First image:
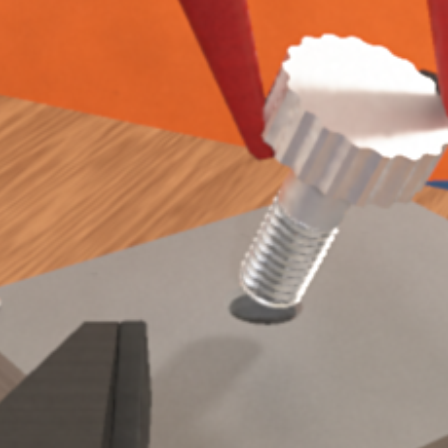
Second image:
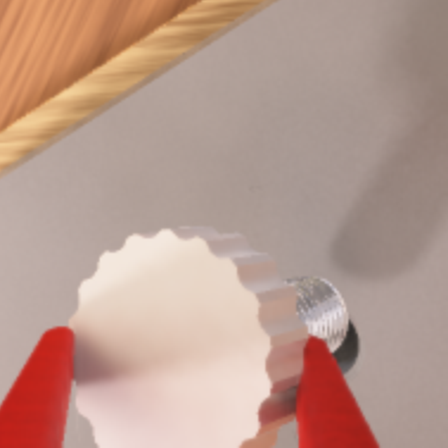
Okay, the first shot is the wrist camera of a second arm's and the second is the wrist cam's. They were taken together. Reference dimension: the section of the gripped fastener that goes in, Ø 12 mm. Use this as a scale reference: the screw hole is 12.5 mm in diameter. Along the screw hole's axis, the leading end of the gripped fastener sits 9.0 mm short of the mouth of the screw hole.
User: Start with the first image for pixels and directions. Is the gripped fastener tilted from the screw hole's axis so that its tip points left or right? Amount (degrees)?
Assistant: 18° left
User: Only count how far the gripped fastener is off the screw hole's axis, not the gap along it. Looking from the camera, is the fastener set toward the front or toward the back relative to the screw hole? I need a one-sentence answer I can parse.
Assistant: It is set toward the front.
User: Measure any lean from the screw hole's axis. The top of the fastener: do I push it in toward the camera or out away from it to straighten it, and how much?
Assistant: Out away from the camera, 14 degrees
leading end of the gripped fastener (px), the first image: (268, 284)
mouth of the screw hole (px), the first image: (262, 304)
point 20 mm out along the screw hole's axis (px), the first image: (270, 206)
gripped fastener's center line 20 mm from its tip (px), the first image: (311, 203)
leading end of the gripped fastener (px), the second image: (313, 316)
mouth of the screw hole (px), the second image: (319, 344)
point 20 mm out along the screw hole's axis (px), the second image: (298, 408)
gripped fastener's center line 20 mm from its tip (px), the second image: (253, 331)
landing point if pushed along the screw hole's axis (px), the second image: (321, 291)
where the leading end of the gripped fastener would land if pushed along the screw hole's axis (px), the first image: (265, 328)
